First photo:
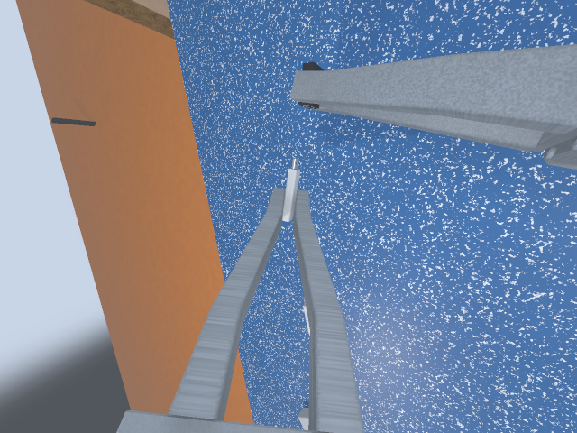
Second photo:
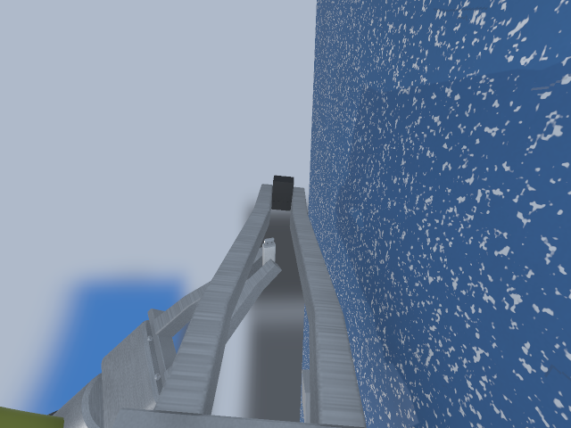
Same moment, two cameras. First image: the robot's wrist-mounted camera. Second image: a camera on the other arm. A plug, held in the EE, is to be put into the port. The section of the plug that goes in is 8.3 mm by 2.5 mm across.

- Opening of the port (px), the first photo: (308,106)
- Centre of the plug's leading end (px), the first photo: (296,158)
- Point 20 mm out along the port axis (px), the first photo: (304,137)
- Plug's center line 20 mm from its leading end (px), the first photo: (292,187)
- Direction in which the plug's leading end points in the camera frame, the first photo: [0.13, -0.96, -0.26]
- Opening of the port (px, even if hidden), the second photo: (281,207)
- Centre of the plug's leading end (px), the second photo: (269,239)
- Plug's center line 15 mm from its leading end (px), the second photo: (268,250)
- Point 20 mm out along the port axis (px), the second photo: (279,227)
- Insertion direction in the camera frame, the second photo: [0.08, -0.78, -0.62]
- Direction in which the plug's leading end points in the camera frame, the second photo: [0.06, -0.76, -0.65]
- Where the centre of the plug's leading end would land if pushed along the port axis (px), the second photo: (271,206)
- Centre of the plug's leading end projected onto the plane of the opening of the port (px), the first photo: (302,103)
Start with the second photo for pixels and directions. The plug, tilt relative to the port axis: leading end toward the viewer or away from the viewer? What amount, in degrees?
2° toward
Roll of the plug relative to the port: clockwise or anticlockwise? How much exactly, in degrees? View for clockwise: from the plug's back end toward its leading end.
19° clockwise
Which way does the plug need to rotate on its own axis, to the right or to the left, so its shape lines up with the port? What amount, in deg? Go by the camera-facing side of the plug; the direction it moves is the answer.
19° left
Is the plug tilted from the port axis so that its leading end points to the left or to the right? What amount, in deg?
1° left
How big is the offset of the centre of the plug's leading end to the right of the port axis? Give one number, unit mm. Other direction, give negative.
-7
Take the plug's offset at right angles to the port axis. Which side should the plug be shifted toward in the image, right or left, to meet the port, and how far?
Right, 7 mm
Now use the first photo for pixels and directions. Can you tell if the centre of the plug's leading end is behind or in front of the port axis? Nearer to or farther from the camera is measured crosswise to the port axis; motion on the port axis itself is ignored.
In front
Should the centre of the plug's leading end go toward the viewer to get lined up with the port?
No
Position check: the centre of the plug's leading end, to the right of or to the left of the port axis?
Left
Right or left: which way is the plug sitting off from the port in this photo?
left
